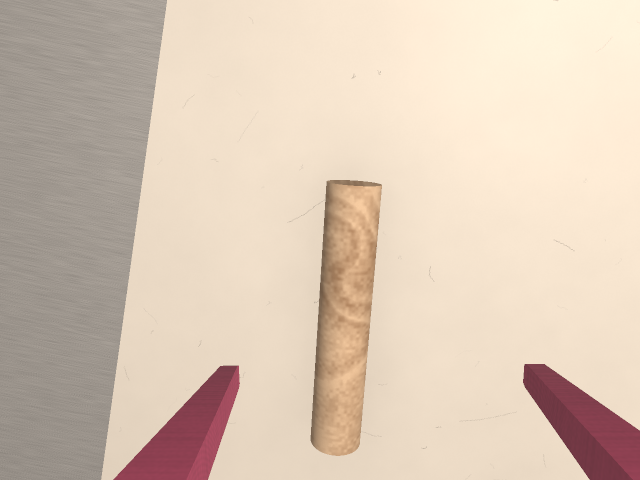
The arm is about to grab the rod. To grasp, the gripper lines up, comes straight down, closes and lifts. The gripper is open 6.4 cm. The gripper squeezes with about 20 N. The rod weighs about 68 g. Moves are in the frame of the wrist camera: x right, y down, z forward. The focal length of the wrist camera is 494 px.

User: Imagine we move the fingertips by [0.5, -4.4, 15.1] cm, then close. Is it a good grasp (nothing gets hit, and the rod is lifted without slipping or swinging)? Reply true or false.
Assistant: false

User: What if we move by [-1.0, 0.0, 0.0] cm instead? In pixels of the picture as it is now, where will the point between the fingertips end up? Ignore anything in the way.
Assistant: [337, 373]

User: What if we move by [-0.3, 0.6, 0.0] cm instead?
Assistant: [366, 398]

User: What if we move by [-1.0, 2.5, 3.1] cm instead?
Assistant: [333, 431]

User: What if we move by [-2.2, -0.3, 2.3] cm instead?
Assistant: [289, 340]

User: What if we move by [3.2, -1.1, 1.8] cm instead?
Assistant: [493, 313]

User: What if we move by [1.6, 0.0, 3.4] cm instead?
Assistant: [420, 342]

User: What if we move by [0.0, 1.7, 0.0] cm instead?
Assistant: [380, 448]

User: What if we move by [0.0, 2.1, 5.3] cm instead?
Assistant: [360, 395]
